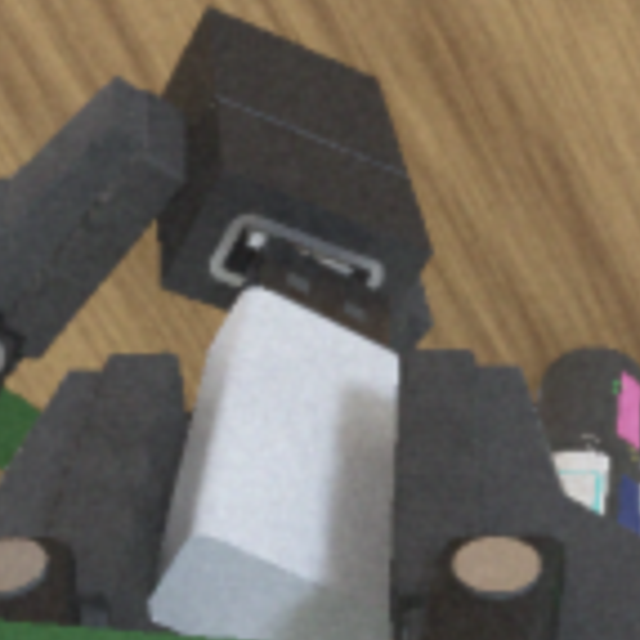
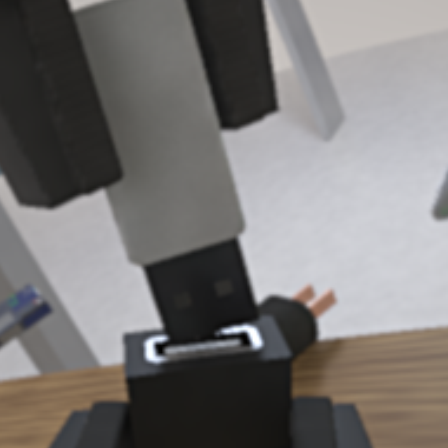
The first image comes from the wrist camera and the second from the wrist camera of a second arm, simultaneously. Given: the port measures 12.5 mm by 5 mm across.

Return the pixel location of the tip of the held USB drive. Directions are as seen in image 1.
(318, 284)
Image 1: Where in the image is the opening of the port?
(297, 269)
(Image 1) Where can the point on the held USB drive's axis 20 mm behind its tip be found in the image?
(299, 415)
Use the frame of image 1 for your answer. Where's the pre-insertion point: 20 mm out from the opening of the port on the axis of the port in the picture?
(323, 416)
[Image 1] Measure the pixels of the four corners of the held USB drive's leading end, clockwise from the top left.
(268, 232), (392, 295), (366, 334), (244, 273)
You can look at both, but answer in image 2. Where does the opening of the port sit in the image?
(202, 343)
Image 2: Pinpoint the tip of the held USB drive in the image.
(213, 327)
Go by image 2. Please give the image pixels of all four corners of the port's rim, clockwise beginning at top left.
(152, 341), (248, 330), (254, 346), (154, 358)
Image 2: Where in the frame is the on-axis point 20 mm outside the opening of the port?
(190, 190)
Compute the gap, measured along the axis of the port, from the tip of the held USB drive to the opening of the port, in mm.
1.9
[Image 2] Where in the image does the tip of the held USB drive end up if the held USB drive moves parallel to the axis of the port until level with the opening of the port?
(214, 340)
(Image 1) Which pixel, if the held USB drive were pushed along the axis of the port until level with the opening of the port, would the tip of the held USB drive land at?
(315, 272)
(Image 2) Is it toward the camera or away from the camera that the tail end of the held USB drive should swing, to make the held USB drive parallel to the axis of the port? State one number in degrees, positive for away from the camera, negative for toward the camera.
+1
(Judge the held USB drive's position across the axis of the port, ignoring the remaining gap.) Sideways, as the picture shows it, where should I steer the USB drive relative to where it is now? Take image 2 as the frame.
Further left
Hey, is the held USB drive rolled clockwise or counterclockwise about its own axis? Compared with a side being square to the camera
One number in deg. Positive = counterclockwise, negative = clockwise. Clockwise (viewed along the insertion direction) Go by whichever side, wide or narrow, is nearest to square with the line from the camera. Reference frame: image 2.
-1
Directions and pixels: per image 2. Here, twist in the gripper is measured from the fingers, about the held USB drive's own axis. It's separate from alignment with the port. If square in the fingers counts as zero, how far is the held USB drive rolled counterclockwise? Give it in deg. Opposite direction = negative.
-31
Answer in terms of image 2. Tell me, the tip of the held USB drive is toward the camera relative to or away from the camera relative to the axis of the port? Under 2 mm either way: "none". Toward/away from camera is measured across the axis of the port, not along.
none
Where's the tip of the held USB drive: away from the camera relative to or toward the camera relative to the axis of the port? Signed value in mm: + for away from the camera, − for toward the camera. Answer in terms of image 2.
+0.6
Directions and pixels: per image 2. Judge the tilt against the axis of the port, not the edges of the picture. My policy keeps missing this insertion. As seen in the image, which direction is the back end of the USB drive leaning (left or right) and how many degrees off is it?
Left, 12 degrees
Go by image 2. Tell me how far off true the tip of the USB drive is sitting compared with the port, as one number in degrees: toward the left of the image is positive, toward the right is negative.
-12°
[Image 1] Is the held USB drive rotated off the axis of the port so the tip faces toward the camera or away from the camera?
Away
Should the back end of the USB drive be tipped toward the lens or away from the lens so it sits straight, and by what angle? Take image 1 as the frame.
Away from the lens, 7°
